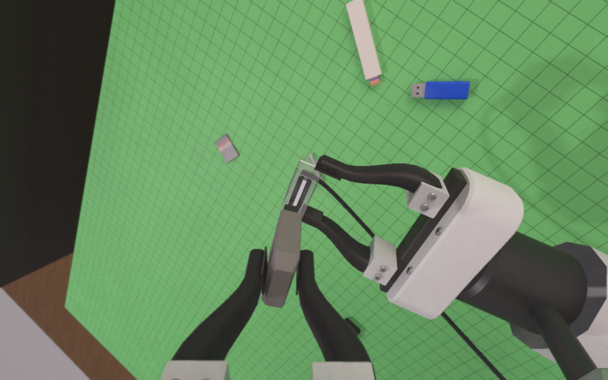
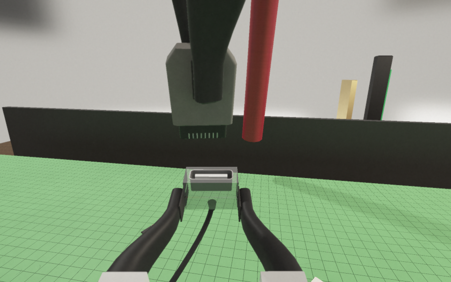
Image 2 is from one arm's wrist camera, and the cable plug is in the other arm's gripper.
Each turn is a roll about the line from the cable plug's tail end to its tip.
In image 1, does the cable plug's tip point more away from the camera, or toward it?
away
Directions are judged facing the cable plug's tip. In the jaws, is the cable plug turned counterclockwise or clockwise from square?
counterclockwise
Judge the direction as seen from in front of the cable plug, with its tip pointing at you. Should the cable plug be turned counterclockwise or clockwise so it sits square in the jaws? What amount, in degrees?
13° clockwise
